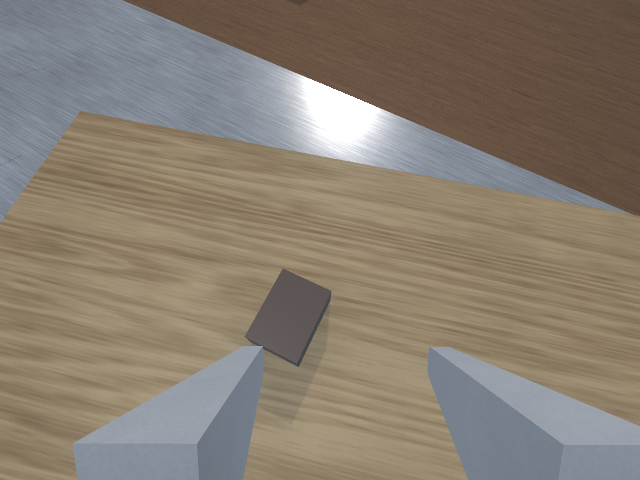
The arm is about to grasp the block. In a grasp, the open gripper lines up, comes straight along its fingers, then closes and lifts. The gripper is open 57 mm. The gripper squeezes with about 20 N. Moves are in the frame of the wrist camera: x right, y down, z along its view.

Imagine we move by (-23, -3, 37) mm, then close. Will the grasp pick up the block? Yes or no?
Yes
